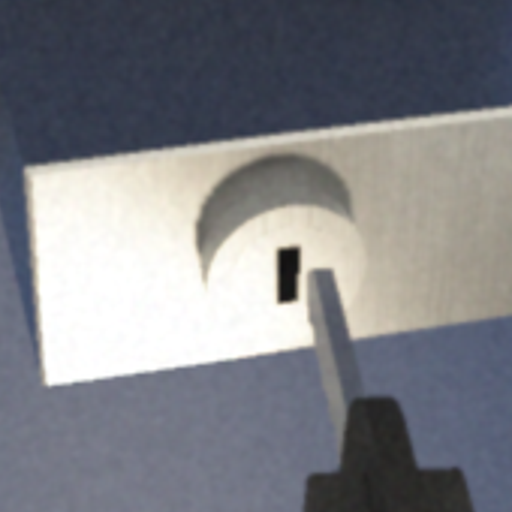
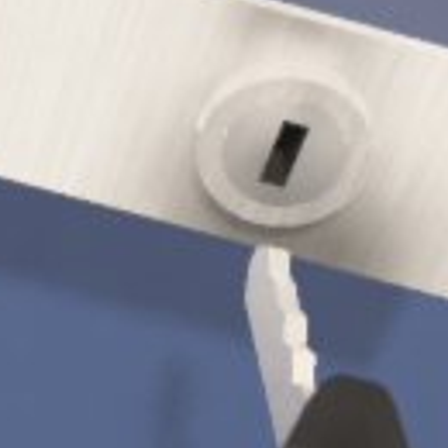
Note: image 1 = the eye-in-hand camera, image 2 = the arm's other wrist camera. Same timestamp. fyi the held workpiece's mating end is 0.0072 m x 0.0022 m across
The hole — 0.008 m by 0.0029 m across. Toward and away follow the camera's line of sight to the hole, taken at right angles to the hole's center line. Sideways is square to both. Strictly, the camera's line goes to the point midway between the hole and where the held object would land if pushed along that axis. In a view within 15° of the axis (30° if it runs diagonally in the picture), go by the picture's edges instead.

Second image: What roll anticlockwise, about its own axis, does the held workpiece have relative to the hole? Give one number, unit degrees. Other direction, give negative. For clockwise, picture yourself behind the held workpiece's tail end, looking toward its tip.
-2
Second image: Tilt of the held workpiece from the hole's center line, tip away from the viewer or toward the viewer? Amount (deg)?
2 degrees toward
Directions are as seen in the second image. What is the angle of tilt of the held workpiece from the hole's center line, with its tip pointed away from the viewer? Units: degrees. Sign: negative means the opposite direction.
-2
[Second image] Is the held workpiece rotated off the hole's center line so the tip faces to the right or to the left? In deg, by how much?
8 degrees left
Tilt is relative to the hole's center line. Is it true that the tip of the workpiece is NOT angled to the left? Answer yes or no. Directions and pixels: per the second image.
no
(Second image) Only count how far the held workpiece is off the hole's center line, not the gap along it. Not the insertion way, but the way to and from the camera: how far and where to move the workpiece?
6.1 mm closer to the camera
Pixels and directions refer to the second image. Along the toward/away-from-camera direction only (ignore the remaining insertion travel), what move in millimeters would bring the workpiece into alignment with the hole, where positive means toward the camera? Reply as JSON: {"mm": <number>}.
{"mm": 6.1}
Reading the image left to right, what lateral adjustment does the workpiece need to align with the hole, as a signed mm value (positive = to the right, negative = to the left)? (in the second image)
+2.3 mm
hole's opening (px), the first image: (287, 275)
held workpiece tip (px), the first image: (315, 278)
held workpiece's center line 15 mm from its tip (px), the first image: (337, 370)
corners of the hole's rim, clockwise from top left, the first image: (276, 247), (301, 244), (299, 302), (274, 305)
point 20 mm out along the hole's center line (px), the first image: (339, 385)
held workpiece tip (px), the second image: (263, 256)
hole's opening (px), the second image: (283, 154)
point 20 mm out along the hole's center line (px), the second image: (287, 263)
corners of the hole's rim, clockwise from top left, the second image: (283, 119), (310, 127), (284, 187), (258, 180)
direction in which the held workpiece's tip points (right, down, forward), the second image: [-0.01, -0.62, 0.79]
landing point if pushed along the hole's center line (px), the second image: (262, 202)
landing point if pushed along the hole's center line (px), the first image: (289, 226)
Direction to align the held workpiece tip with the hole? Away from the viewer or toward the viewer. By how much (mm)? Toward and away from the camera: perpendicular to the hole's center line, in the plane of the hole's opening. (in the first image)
6.0 mm away
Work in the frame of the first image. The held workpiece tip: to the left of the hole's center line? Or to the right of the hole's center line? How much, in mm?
2.6 mm right
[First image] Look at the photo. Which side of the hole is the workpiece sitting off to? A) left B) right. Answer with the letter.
B
